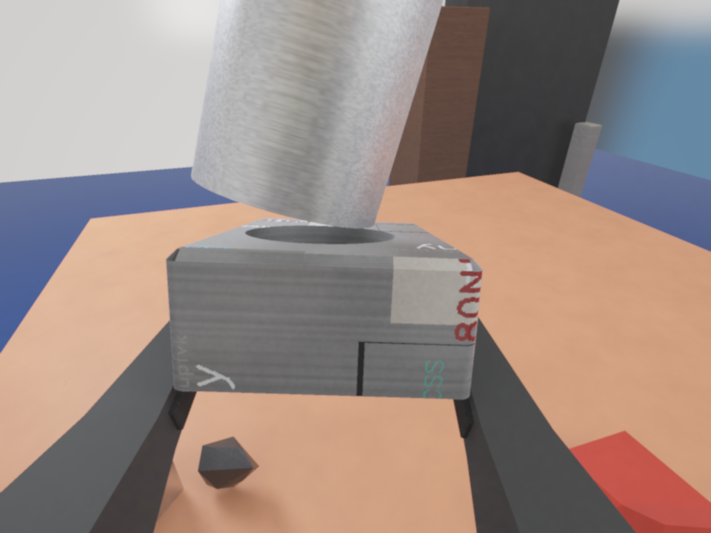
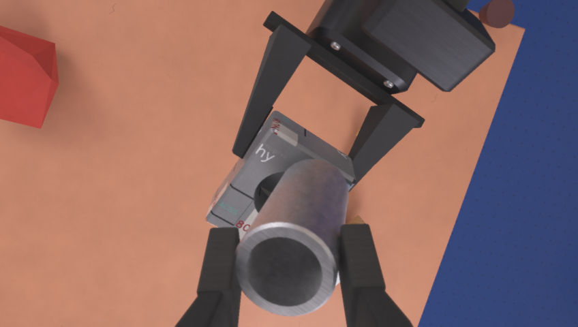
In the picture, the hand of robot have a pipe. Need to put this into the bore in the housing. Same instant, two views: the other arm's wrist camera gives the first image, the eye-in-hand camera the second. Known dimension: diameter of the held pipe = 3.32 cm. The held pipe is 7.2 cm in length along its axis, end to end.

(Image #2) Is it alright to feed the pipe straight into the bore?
No. Swing the pipe's rear end 8.8 deg to the right and 12.0 deg away from the viewer, pivoting on its tip. Move the pipe 12.9 mm to the left and 10.2 mm away from the viewer. Then slide it straight in.

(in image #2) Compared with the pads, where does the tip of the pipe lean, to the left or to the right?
right
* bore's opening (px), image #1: [321, 233]
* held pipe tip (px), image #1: [288, 198]
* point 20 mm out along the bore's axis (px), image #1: [323, 141]
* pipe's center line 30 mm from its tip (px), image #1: [330, 19]
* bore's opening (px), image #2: [286, 200]
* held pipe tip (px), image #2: [313, 192]
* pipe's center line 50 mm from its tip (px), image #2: [295, 240]
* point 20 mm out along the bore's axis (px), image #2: [285, 224]
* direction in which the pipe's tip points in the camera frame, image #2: [0.18, -0.28, 0.94]
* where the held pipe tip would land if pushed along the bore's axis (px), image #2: [313, 183]
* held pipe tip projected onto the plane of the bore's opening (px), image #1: [288, 242]

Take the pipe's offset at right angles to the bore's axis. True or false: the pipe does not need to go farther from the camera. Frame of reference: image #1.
False

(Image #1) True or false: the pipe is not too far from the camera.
True
